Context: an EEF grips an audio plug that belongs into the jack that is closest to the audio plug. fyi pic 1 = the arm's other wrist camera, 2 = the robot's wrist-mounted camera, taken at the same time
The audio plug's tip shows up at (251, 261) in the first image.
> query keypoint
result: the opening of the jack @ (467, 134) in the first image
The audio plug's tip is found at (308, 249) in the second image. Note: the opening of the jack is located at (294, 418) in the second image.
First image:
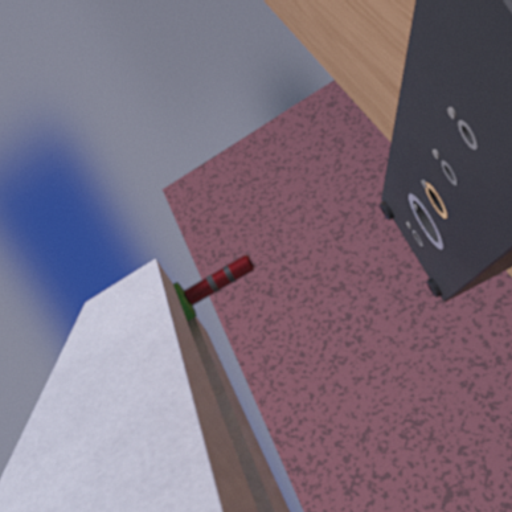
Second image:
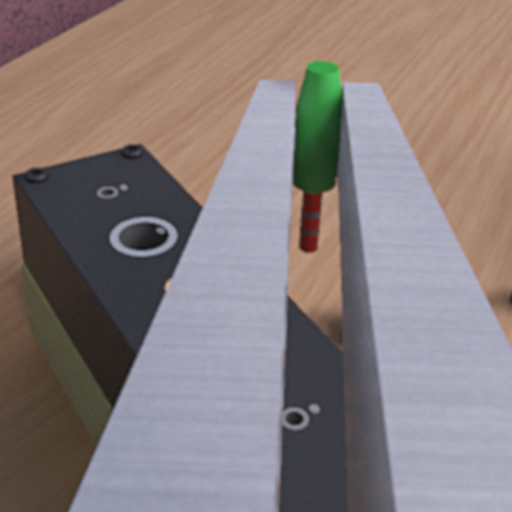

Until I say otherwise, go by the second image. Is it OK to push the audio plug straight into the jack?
Yes. It's lined up and straight, so slide it straight in.
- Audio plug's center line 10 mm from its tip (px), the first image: (204, 288)
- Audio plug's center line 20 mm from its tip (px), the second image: (316, 149)
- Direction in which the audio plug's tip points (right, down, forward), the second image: [-0.05, 0.85, 0.52]
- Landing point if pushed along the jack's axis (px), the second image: (294, 418)
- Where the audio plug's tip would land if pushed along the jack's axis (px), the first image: (467, 134)
